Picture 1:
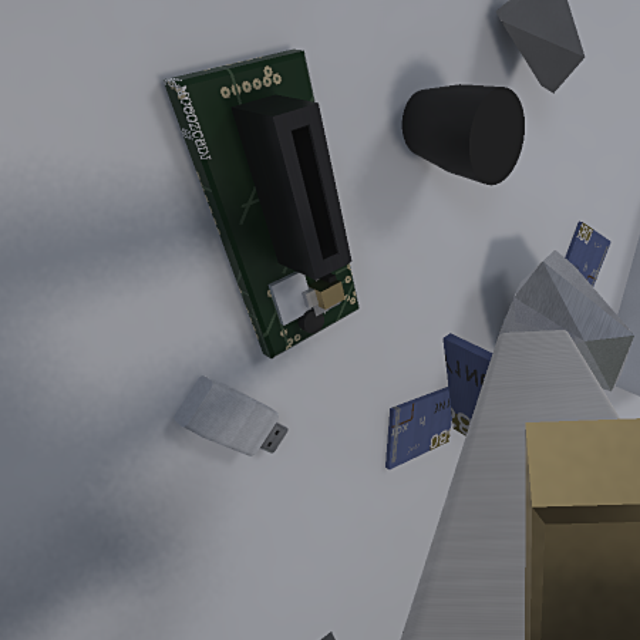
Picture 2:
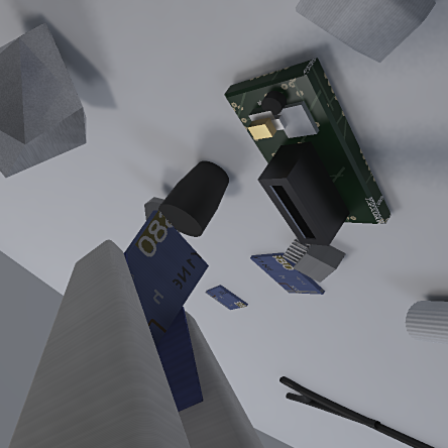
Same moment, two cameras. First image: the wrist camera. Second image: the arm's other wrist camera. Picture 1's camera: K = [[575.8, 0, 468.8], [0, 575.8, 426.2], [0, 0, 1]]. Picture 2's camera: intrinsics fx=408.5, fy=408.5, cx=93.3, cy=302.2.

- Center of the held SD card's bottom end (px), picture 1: (451,383)
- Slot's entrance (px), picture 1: (317,197)
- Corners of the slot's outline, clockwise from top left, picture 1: (292,131), (308,126), (337,253), (324,260)
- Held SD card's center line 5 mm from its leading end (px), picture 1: (468,393)
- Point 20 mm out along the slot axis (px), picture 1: (384,220)
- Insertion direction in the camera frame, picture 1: [-0.75, -0.41, 0.51]
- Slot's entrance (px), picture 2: (294,213)
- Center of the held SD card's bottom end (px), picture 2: (182,238)
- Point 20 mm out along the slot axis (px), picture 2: (261,263)
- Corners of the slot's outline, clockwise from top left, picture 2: (270,186), (281,186), (315,239), (305,238)
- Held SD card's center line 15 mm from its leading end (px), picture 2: (152,283)
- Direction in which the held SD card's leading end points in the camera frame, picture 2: [0.56, -0.82, 0.13]
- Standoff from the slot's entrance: 34.3 mm
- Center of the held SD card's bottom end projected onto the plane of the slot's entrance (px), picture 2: (250,141)
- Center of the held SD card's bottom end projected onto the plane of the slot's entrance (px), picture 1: (344,329)

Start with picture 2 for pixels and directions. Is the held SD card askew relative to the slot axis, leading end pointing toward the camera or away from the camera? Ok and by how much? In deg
1 degree away

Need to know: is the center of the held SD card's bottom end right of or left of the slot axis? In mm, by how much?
22.6 mm left

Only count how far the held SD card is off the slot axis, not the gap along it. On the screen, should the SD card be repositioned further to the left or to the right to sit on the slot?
It should be repositioned further to the right.

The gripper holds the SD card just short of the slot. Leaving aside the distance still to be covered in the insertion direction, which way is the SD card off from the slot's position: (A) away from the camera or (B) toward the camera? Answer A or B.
B

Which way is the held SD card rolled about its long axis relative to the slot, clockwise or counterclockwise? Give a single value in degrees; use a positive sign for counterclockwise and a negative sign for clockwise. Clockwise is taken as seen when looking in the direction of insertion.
1
